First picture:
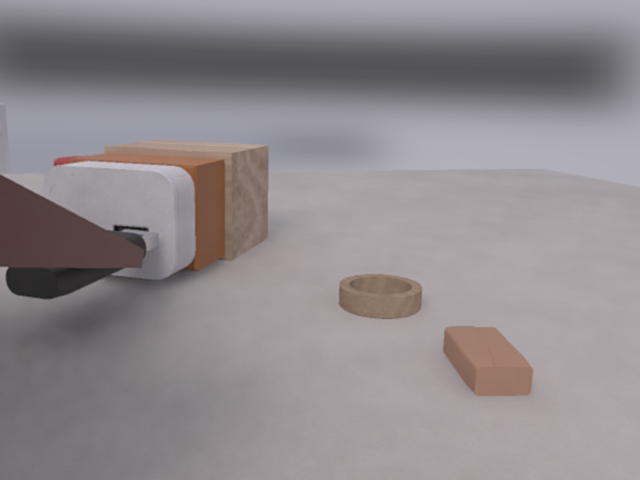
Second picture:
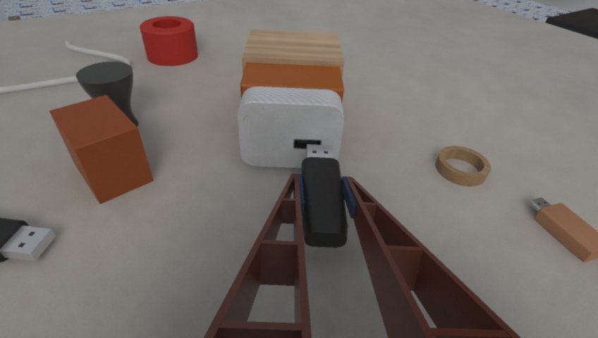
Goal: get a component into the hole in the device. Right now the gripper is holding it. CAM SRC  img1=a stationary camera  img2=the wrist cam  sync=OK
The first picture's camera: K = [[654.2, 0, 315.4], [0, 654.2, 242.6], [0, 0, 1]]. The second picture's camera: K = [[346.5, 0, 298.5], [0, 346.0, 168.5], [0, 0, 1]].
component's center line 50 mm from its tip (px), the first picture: (41, 277)
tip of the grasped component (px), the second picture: (319, 148)
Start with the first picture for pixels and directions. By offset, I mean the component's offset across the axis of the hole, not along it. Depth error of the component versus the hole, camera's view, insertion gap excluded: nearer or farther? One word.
nearer
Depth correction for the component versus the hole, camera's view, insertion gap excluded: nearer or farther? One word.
farther
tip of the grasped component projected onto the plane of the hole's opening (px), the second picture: (318, 145)
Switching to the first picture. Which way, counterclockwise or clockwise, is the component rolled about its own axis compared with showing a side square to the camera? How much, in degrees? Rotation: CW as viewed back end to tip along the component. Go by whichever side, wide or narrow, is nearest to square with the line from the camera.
clockwise, 25.3 degrees
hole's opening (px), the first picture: (130, 233)
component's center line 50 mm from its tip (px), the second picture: (325, 231)
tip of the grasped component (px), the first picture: (142, 237)
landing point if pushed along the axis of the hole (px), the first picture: (146, 236)
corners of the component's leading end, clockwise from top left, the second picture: (306, 144), (332, 145), (331, 153), (306, 151)
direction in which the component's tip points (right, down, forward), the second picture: [0.00, -0.65, 0.76]
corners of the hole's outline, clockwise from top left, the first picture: (113, 224), (147, 227), (148, 242), (114, 239)
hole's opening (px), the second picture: (307, 144)
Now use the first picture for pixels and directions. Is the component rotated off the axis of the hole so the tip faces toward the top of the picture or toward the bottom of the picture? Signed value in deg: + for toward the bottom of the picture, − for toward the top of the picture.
0.0
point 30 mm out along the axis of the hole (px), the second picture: (308, 187)
